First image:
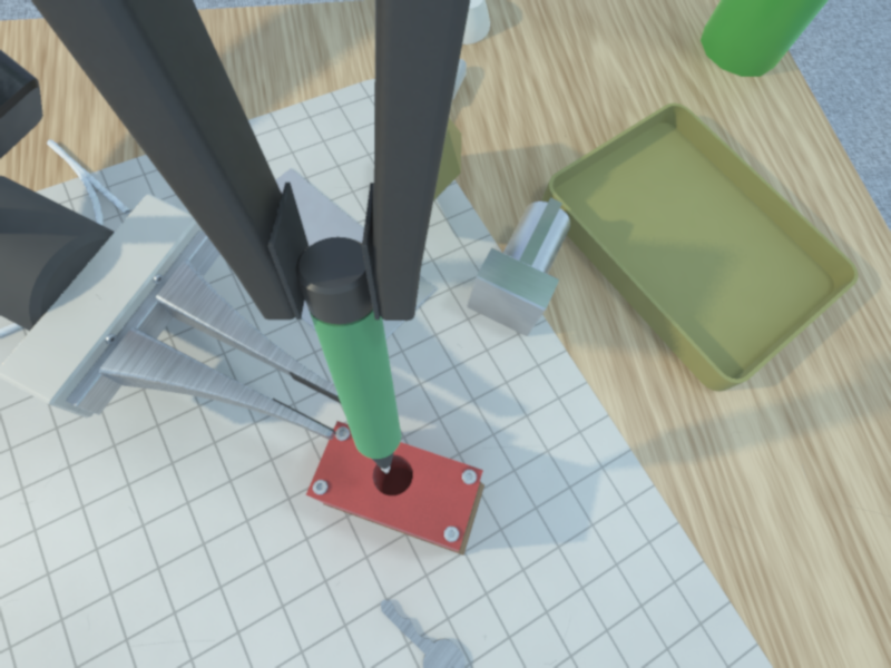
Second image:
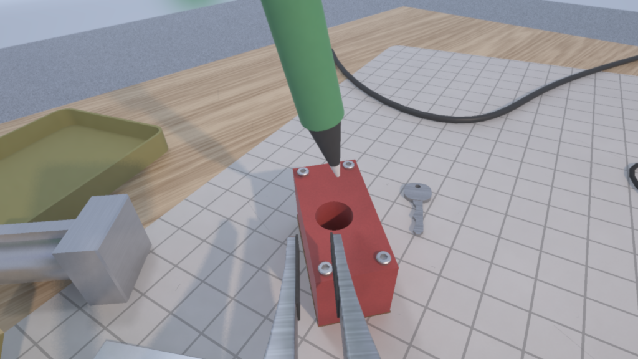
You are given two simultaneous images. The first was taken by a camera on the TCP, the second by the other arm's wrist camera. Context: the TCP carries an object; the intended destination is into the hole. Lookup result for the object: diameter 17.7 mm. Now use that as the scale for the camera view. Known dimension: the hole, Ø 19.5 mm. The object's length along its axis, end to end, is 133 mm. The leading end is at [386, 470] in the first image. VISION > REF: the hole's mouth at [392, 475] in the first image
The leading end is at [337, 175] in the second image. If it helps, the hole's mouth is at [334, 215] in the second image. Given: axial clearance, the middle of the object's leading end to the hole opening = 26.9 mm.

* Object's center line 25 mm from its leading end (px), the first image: [380, 447]
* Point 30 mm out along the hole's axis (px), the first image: [386, 464]
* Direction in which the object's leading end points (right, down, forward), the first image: [0.00, 0.57, 0.82]
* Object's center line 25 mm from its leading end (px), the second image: [327, 136]
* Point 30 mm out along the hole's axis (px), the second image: [333, 172]
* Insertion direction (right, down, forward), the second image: [0.03, 0.73, 0.68]
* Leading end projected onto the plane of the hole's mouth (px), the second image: [337, 213]
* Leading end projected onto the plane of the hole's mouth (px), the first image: [392, 479]
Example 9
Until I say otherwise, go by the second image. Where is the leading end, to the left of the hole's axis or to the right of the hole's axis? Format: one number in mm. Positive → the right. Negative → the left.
1.8
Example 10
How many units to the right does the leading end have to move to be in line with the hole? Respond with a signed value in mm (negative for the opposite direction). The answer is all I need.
-1.8
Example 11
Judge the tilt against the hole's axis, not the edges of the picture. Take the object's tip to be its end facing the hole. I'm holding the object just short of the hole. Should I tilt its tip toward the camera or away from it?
Toward the camera.
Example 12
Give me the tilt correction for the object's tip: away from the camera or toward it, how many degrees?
Toward the camera, 6°
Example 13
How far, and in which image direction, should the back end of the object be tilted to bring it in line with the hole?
10° to the right
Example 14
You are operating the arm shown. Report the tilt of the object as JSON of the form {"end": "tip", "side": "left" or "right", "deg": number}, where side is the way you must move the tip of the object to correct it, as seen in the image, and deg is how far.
{"end": "tip", "side": "left", "deg": 10}
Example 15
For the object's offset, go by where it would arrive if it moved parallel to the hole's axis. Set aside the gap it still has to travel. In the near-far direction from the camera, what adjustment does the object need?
Move it nearer the camera.
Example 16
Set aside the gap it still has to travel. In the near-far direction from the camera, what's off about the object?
It's too far from the camera.
